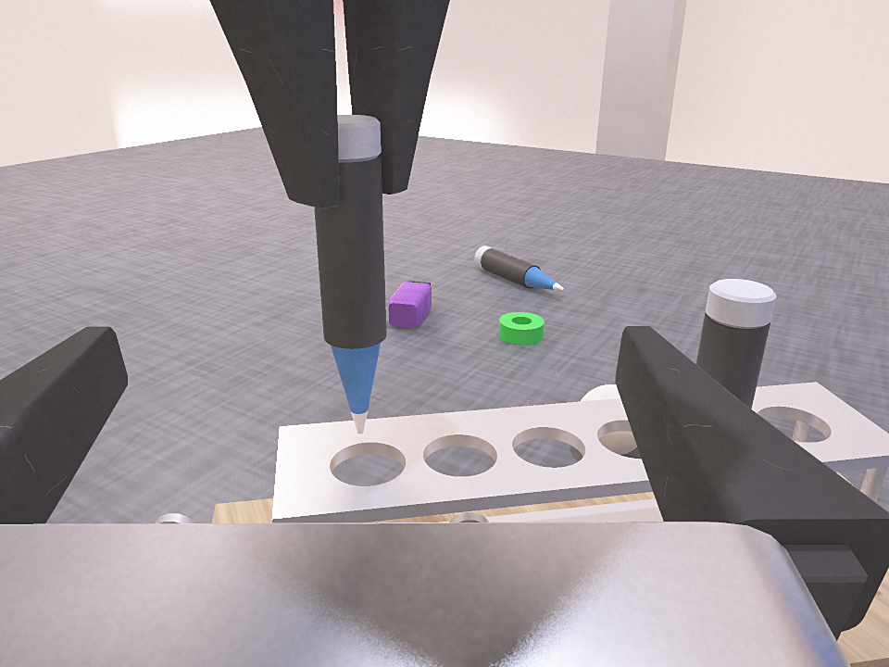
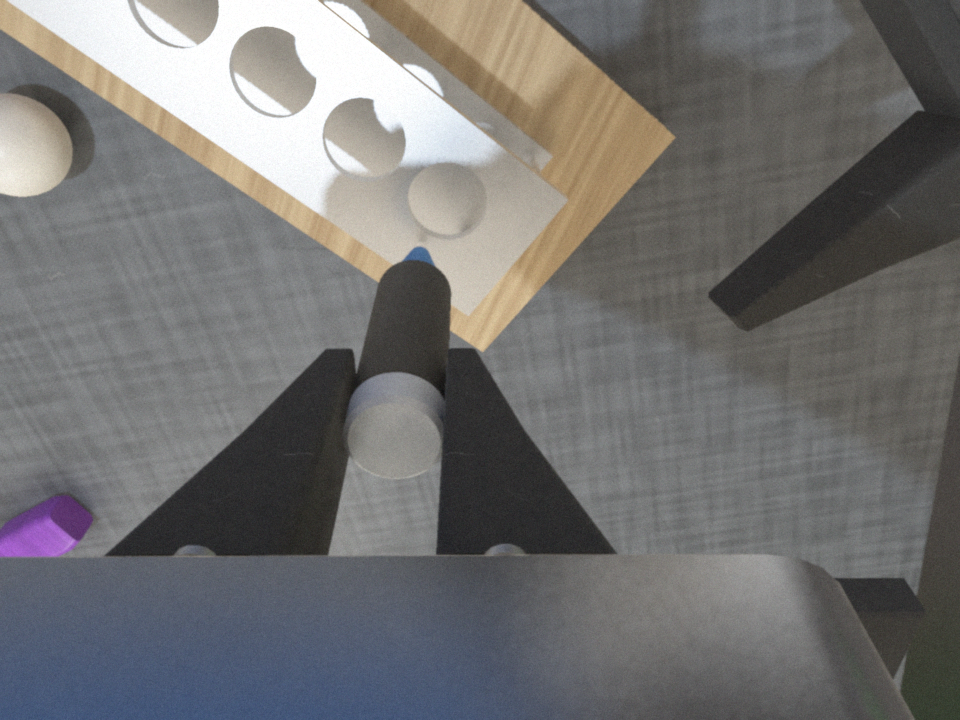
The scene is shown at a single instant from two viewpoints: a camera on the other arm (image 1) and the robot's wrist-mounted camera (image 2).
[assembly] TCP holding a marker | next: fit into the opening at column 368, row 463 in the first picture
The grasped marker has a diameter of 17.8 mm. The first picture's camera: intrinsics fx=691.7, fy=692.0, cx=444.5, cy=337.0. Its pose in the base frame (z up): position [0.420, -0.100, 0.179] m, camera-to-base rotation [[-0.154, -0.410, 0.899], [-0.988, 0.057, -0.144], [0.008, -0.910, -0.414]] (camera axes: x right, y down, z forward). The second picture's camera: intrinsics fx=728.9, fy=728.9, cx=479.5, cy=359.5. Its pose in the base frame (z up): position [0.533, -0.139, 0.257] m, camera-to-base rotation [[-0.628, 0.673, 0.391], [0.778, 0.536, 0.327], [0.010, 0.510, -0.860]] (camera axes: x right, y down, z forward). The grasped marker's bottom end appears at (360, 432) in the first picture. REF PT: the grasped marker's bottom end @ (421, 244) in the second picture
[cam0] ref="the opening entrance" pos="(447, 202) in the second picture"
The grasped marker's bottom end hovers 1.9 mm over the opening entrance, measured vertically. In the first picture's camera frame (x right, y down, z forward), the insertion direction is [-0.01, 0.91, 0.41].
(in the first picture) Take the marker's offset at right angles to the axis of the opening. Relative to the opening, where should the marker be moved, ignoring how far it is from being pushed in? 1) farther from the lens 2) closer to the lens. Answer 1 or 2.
2

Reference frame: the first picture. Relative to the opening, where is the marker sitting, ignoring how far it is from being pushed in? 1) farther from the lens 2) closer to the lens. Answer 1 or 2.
1

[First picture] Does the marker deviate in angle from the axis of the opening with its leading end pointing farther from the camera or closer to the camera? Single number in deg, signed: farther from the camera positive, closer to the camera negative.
1

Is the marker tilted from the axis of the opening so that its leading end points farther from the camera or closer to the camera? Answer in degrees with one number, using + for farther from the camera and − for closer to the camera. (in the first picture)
1
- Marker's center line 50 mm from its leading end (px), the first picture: (352, 277)
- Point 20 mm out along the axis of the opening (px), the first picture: (365, 402)
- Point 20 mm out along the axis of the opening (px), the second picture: (445, 227)
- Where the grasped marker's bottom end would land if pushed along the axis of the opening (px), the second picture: (421, 242)
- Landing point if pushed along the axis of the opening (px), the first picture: (360, 437)

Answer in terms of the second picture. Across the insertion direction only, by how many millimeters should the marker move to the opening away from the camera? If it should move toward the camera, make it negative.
-12.5 mm
